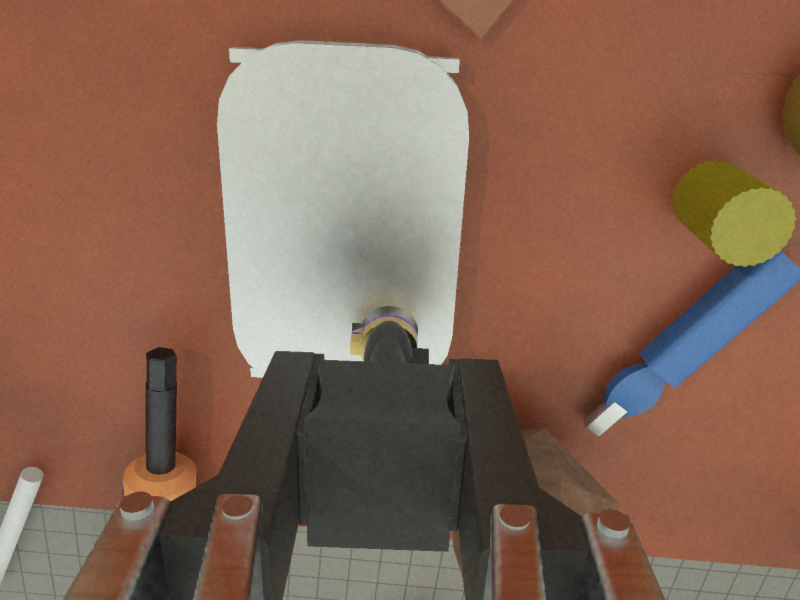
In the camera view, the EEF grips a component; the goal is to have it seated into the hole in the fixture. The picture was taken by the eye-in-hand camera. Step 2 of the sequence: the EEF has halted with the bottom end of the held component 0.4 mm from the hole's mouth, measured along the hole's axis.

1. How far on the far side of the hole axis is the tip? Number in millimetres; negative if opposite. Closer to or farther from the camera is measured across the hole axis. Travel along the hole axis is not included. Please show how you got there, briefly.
Tip at (389, 332), hole at (389, 331)
Gap along the axis ≈ 0.4 mm
Pushed straight in, it lands at (389, 331)
Its miss has a component of 0.0 px away from the camera
Scale that way ≈ 3.2 px/mm
Offset = 0.0 / 3.2 = 0.0 mm
Final answer: 0.0
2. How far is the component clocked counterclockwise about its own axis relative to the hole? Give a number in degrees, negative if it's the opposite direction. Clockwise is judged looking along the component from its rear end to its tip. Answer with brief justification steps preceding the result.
Across its tip, its midline runs from (366, 331) to (413, 333)
Matched to the hole, that would run from (366, 331) to (413, 333)
So it's rolled about 0°
Final answer: 0
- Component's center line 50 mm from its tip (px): (382, 447)
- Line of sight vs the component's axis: 29 degrees
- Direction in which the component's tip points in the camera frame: [0.01, -0.44, 0.90]
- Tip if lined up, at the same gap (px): (389, 332)
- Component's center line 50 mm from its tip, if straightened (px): (382, 447)
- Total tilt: 0 degrees
